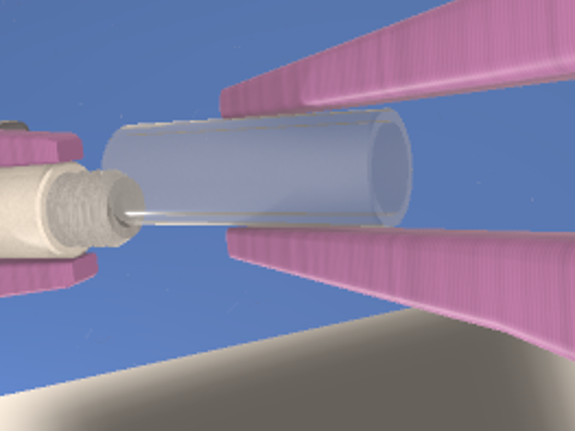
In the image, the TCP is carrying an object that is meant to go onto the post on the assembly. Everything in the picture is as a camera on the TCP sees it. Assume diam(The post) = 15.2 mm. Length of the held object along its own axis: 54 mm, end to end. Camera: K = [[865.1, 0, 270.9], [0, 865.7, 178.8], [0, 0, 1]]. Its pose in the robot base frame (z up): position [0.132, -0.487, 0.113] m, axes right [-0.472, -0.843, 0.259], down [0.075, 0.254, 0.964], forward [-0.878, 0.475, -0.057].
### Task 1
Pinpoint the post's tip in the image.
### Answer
[126, 207]
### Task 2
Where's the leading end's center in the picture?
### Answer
[133, 174]
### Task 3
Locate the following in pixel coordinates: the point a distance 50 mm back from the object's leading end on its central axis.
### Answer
[371, 168]
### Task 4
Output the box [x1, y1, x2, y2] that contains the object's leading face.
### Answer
[100, 124, 163, 224]
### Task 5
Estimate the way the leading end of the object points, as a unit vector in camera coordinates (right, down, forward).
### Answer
[-0.86, 0.02, 0.50]
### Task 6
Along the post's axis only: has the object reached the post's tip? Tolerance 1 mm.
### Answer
yes
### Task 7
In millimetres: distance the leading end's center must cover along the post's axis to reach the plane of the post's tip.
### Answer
1 mm
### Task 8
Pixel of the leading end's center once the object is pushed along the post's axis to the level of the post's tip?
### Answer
[131, 174]
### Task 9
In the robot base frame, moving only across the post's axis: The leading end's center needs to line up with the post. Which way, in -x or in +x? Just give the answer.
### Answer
+x
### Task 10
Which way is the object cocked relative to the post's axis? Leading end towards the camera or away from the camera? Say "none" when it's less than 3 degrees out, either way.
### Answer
none
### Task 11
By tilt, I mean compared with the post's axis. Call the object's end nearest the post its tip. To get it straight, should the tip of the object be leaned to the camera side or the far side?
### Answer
Lean it 2° to the camera side.
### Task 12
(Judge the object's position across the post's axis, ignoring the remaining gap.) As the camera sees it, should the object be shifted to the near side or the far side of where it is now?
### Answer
the near side
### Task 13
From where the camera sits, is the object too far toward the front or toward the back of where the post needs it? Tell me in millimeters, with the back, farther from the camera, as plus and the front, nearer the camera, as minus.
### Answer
+2 mm
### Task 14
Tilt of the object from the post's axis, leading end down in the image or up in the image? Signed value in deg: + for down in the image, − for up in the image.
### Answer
-1
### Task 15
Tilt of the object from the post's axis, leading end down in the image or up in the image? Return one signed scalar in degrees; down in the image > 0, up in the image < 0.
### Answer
-1
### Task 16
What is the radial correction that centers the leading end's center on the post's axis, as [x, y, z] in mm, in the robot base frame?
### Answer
[2.3, 1.4, 6.1]
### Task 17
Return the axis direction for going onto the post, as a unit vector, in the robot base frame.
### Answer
[0.00, 0.98, -0.22]
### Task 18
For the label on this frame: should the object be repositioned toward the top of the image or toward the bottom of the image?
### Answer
Bottom
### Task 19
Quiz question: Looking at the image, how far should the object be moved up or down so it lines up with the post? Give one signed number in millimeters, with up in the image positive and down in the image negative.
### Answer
-6 mm
